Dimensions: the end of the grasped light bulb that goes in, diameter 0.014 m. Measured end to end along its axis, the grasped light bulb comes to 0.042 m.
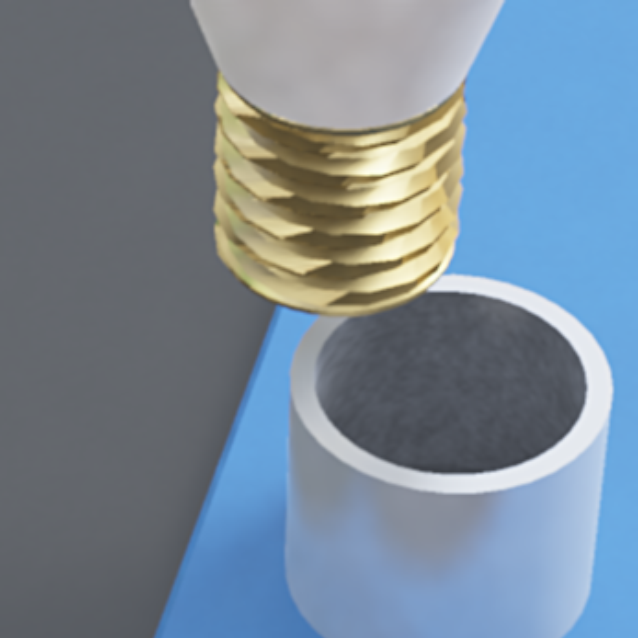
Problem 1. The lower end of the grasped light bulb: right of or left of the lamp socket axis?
left

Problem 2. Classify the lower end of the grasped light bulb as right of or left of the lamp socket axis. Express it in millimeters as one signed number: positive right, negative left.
-6.9

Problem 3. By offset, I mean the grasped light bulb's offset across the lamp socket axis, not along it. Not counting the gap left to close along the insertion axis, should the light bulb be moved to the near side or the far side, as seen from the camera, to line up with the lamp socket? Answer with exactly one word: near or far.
near

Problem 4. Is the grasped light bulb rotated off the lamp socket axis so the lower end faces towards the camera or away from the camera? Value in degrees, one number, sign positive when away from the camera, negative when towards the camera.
1
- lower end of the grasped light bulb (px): (336, 242)
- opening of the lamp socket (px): (450, 380)
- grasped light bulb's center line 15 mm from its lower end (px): (343, 32)
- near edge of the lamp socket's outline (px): (447, 475)
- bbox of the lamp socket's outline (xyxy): [314, 291, 587, 474]
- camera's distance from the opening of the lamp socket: 20.1 cm
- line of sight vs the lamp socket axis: 48°
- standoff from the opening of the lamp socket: 4.7 mm
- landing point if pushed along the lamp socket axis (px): (334, 304)
